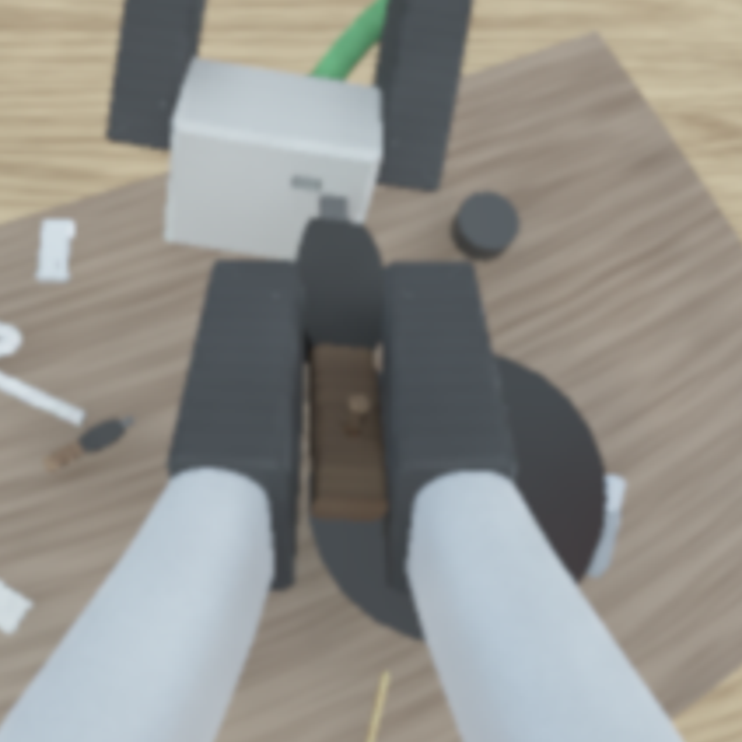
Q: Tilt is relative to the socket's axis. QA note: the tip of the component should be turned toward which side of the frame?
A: Right
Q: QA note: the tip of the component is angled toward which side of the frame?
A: Left
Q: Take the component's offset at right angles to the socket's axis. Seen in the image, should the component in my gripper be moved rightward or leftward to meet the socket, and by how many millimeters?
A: Leftward, 3.4 mm
